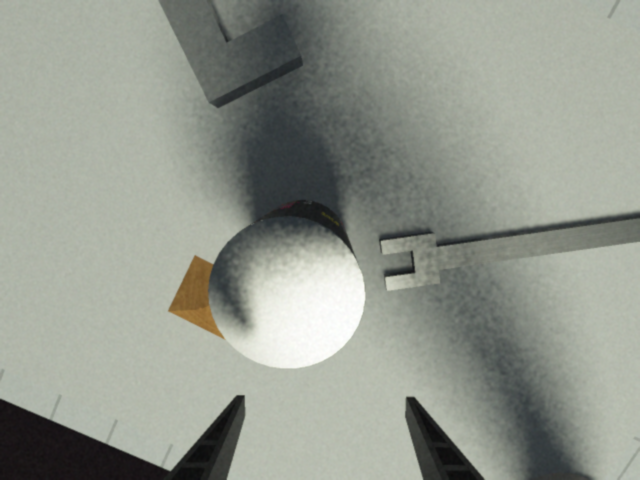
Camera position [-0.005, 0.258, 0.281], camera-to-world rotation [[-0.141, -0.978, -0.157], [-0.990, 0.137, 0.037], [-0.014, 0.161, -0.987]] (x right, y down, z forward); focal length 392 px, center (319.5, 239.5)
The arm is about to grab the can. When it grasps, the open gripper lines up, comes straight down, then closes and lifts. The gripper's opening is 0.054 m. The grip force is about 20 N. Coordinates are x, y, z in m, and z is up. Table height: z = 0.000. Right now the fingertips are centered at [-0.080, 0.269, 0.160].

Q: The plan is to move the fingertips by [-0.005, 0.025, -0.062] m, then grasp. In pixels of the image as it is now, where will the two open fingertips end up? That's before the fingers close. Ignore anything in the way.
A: [223, 349] and [331, 350]

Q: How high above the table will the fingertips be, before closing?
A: 0.098 m

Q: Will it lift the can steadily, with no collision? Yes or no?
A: No

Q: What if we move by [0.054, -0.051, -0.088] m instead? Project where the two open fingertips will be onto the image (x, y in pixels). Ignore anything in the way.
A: [355, 205] and [457, 205]

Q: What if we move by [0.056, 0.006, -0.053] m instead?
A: [234, 225] and [354, 225]
